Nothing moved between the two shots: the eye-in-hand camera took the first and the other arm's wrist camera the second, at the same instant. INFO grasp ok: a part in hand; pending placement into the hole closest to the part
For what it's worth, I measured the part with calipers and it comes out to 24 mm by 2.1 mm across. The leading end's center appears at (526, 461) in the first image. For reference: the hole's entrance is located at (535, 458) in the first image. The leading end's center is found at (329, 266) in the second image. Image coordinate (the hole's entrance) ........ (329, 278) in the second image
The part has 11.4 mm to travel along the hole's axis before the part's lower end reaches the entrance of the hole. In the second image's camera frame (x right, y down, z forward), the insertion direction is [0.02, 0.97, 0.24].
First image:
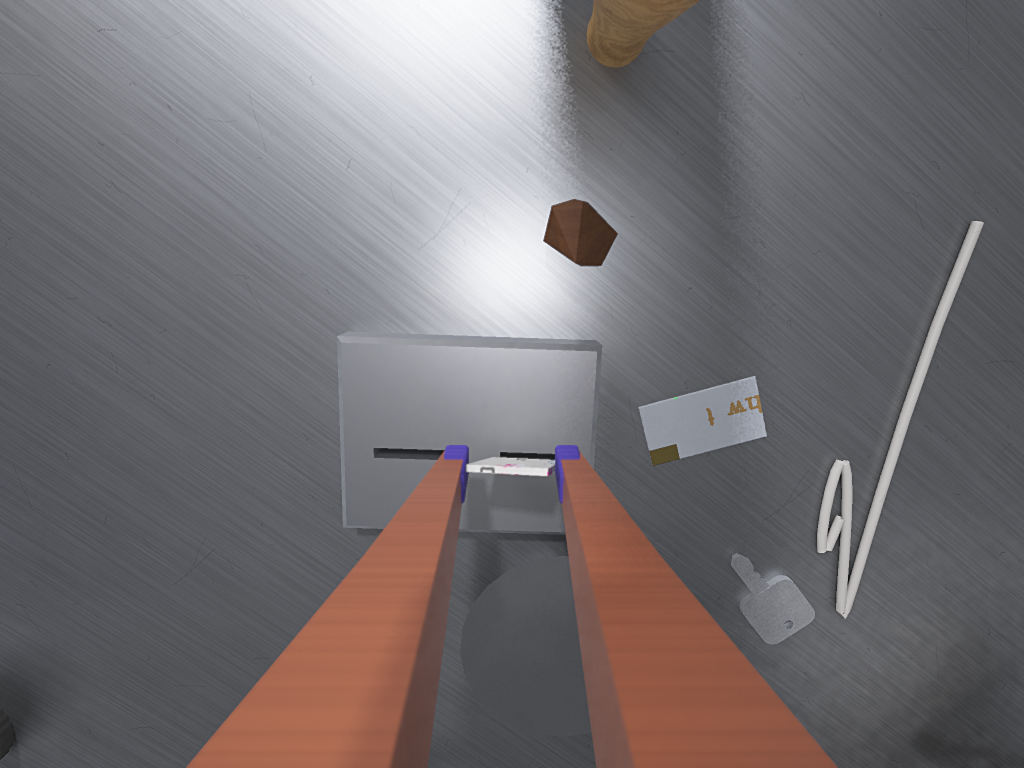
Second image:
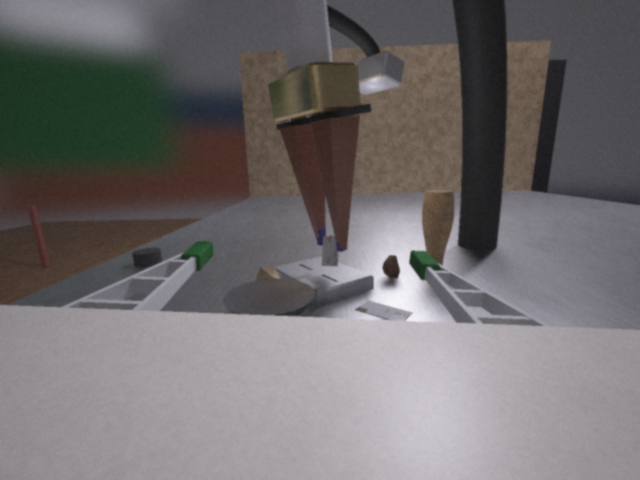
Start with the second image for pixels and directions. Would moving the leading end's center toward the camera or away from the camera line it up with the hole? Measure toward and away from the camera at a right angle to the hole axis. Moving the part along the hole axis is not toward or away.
Toward

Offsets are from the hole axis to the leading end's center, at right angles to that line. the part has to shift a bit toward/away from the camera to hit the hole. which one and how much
toward, 4.4 mm

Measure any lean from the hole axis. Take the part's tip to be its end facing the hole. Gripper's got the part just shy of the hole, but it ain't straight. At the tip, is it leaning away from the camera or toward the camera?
Toward

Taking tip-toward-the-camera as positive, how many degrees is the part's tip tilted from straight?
19.3 degrees

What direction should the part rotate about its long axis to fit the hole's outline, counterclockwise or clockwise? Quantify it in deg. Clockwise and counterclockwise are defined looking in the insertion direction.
Clockwise, 2.0 deg
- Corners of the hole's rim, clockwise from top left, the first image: (499, 452), (571, 454), (570, 464), (499, 462)
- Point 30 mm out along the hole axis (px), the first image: (539, 491)
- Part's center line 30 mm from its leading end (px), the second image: (331, 237)
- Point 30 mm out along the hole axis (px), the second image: (329, 250)
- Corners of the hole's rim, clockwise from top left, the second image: (320, 275), (323, 274), (338, 281), (335, 282)
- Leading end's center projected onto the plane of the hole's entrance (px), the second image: (329, 276)
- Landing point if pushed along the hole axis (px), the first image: (526, 450)

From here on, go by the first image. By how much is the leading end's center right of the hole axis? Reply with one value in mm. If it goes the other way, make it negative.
-3.0

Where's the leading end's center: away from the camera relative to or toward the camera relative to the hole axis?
Toward

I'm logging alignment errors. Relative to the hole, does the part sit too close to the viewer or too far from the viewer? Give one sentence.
It sits too close to the viewer.

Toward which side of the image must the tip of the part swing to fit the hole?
Left
